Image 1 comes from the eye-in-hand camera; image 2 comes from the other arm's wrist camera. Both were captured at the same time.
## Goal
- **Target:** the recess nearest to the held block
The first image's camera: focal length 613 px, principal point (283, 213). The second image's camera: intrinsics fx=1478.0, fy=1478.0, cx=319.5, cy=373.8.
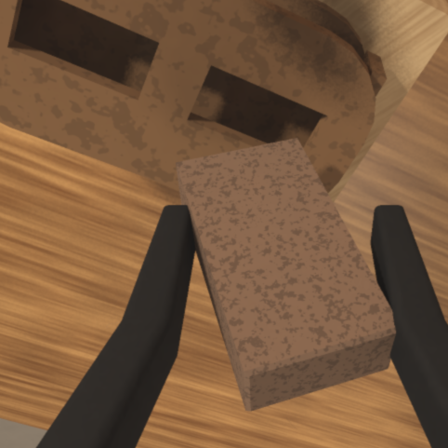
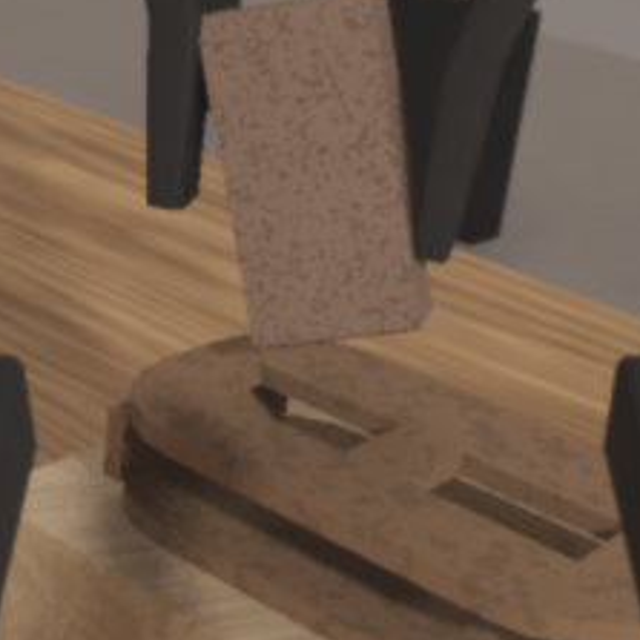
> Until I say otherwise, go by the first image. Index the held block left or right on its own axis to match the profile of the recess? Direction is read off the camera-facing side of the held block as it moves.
Right
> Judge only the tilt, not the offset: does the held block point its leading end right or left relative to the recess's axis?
Left
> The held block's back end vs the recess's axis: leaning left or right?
Right
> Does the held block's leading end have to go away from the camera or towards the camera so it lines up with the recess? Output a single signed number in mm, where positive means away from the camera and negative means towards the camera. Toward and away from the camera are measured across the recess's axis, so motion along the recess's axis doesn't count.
-5.9
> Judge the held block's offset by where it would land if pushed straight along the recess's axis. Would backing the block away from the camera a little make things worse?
Yes
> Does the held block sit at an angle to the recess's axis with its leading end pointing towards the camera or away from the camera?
Towards
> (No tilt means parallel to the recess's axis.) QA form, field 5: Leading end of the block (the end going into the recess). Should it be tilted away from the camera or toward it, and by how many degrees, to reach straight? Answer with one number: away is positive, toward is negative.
6°
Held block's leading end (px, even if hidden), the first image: (237, 170)
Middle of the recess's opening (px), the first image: (257, 117)
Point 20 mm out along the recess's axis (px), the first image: (253, 183)
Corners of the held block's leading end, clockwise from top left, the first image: (178, 162), (292, 138), (291, 178), (183, 201)
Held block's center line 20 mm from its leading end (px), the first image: (273, 254)
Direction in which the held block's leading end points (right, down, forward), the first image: [-0.32, -0.69, 0.65]
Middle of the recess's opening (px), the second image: (301, 405)
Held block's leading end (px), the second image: (345, 332)
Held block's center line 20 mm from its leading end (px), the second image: (319, 175)
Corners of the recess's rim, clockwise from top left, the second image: (203, 385), (263, 363), (401, 425), (344, 452)
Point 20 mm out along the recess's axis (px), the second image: (322, 256)
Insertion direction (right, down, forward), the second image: [-0.13, 0.91, 0.40]
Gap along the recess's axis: 8.6 mm
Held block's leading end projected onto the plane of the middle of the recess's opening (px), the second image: (335, 393)
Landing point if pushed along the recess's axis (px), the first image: (240, 144)
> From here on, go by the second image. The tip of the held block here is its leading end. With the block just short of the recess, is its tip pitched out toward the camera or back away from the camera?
Out toward the camera
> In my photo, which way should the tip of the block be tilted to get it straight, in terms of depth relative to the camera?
Away from the camera
